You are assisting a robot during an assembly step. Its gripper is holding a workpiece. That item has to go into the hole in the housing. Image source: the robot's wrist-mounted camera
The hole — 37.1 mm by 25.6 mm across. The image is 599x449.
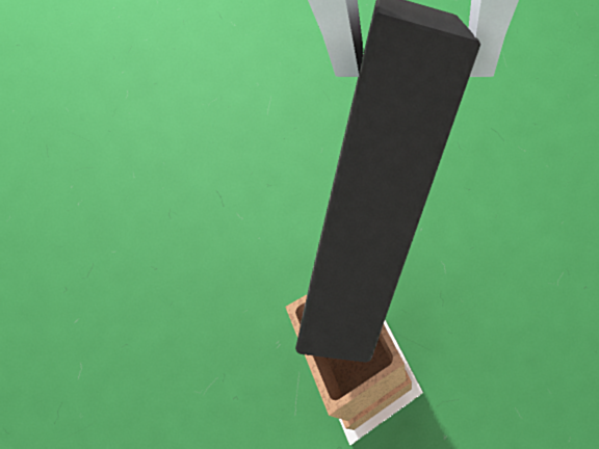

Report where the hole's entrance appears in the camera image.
(342, 334)
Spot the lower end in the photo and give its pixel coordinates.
(338, 313)
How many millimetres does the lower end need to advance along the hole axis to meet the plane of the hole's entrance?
Can't tell exactly from nearly end-on: roughly 6 to 25 mm. A side view would help.
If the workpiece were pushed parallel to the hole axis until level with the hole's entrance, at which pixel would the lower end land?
(344, 323)
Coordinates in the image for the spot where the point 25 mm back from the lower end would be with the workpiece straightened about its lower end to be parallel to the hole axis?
(327, 293)
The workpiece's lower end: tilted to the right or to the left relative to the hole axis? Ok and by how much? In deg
15° left
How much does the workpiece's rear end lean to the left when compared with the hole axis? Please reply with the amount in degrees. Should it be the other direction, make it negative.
-15
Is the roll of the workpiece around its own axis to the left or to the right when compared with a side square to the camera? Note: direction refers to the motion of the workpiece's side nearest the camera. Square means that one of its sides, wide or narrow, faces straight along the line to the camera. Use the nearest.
Right
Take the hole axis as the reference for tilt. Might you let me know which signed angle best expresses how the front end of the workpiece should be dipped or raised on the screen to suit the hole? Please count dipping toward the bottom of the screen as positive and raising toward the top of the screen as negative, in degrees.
-28°
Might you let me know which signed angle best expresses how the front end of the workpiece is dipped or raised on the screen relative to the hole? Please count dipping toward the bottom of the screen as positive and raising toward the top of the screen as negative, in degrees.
+28°
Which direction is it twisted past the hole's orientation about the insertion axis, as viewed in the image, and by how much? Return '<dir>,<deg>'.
clockwise,32
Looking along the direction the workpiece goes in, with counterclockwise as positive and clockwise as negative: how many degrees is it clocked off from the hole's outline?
-32°
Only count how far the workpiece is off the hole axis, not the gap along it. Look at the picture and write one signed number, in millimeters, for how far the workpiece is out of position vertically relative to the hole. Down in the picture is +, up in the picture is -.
-3.9 mm
